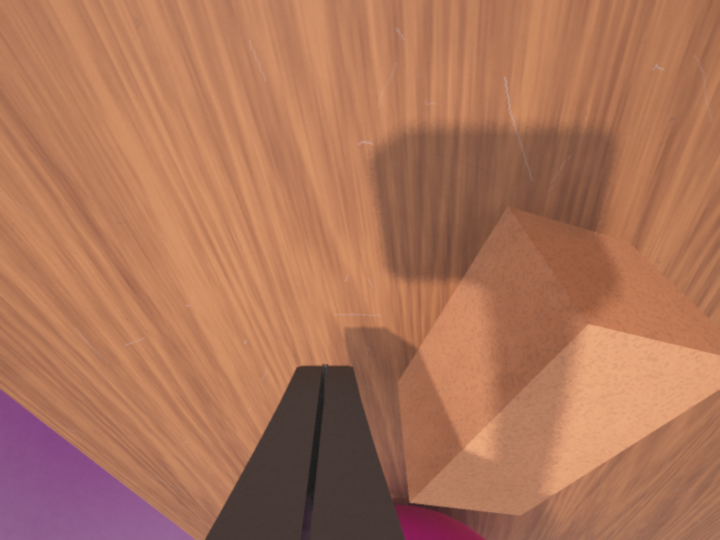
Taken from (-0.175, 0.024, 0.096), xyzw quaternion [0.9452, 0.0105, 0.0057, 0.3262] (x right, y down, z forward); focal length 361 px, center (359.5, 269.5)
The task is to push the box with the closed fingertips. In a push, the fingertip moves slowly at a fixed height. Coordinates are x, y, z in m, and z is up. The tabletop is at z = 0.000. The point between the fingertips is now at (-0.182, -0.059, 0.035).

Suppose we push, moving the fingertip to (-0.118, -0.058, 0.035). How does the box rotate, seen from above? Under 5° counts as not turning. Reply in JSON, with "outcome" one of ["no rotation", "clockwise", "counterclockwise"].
{"outcome": "clockwise"}
